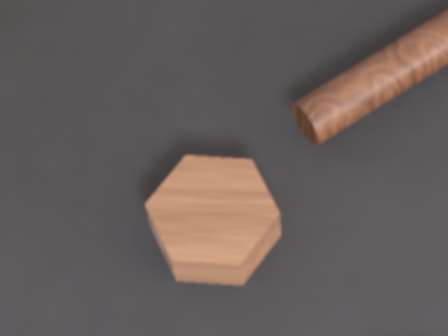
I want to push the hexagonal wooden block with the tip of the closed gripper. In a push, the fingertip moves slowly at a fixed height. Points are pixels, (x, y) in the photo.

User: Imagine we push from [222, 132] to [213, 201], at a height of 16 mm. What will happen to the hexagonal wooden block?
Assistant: It slides along with almost no turn.

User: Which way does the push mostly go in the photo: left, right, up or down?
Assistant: down
